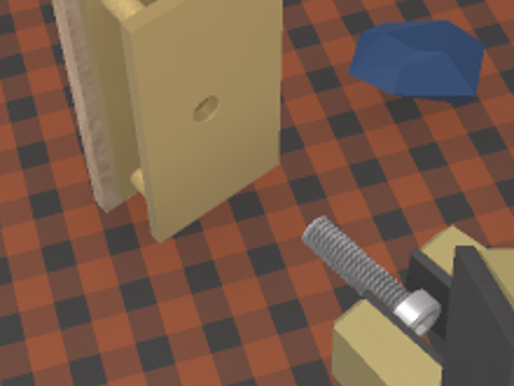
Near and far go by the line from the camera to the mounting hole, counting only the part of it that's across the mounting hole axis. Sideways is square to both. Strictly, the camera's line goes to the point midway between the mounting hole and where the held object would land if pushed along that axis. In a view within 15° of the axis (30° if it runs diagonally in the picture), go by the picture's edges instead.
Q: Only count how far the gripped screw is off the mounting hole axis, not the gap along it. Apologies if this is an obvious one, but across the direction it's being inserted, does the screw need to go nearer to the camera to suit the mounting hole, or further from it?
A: further
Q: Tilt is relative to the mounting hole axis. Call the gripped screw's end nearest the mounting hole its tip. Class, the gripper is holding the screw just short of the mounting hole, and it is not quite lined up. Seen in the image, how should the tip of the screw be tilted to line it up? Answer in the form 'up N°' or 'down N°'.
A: up 3°
